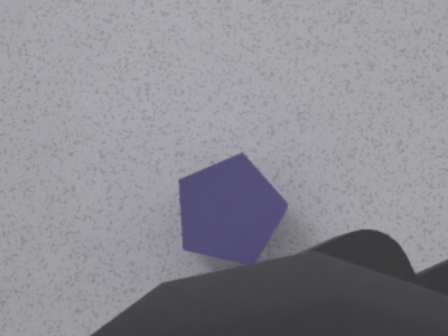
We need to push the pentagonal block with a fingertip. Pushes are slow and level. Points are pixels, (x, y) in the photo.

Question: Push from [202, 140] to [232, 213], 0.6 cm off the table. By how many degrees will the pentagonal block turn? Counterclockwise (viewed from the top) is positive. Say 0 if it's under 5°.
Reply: 0

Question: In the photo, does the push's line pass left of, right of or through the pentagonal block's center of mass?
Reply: Through it

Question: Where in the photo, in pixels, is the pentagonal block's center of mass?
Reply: [232, 212]

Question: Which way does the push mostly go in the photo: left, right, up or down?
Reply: down
